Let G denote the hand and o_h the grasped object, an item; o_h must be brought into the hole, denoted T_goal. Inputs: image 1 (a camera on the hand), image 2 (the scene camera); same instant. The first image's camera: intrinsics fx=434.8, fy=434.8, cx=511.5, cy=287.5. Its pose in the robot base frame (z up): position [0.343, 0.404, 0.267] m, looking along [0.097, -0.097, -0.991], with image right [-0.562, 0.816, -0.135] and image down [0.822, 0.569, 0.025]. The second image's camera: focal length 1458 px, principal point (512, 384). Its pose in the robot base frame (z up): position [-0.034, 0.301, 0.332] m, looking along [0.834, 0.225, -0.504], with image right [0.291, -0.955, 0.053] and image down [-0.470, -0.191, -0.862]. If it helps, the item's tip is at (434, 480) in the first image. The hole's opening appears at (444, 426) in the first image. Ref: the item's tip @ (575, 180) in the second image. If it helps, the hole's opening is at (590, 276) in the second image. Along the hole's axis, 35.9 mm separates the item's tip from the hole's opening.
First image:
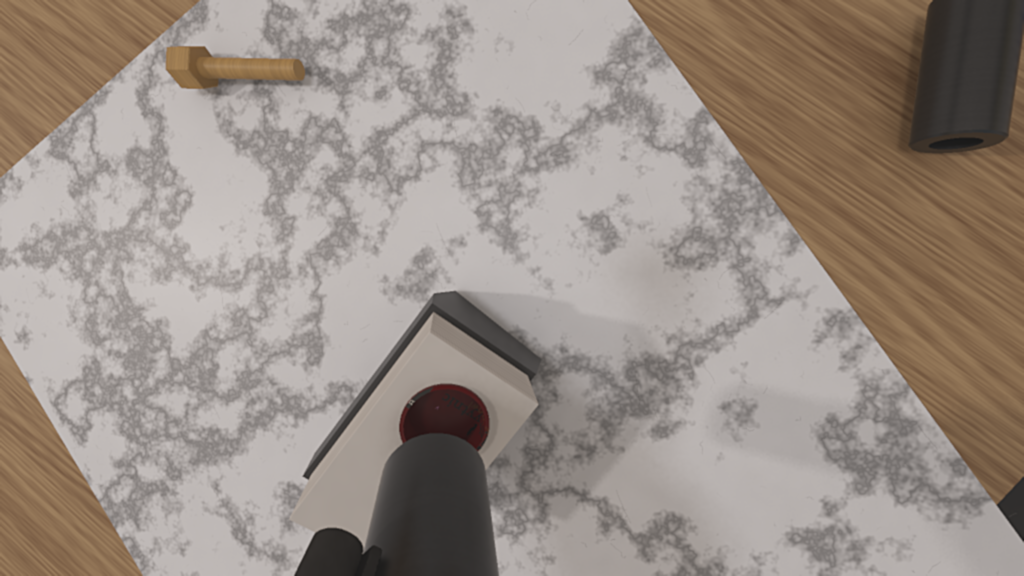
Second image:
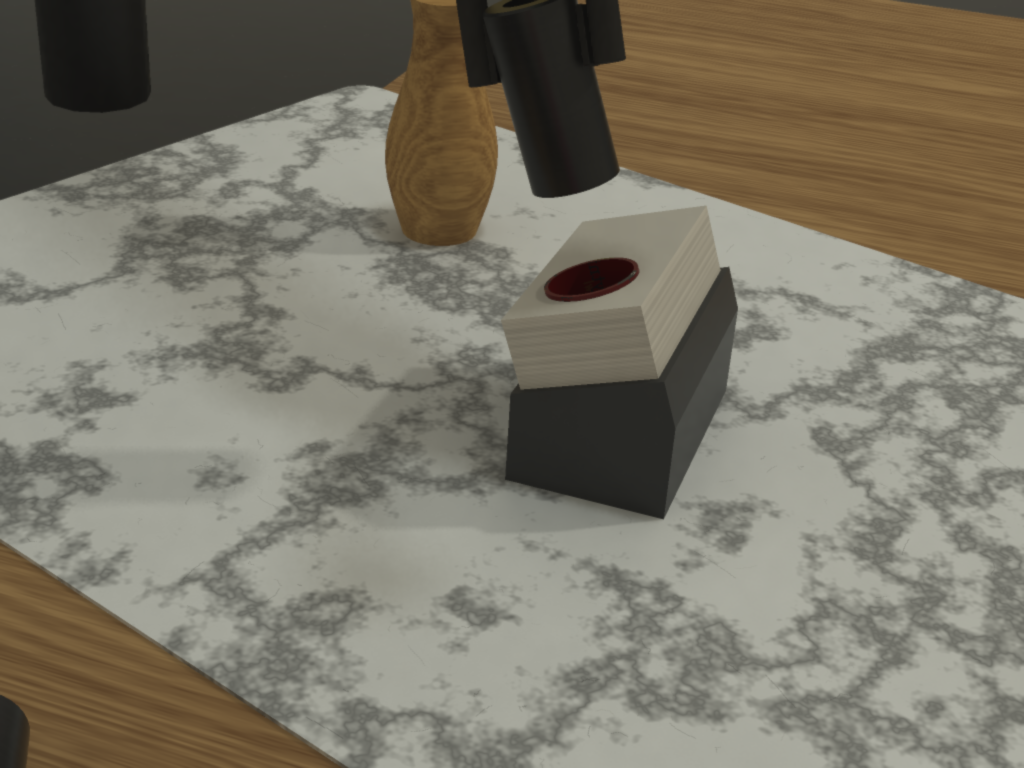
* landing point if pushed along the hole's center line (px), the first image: (438, 417)
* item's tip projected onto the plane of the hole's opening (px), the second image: (600, 277)

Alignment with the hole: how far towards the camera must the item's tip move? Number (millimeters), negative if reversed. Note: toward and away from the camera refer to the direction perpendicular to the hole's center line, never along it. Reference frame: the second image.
-3

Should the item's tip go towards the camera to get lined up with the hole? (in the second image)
no

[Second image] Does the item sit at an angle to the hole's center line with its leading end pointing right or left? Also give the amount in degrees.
right, 1°
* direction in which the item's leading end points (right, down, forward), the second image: [0.27, 0.88, 0.39]
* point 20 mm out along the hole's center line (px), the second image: (577, 223)

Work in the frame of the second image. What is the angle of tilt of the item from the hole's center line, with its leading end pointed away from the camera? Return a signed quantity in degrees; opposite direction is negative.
0
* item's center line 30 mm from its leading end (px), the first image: (430, 565)
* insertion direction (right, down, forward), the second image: [0.25, 0.89, 0.39]
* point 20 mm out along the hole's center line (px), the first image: (443, 458)

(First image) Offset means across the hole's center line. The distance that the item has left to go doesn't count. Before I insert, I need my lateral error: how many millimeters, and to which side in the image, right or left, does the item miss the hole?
2 mm, left
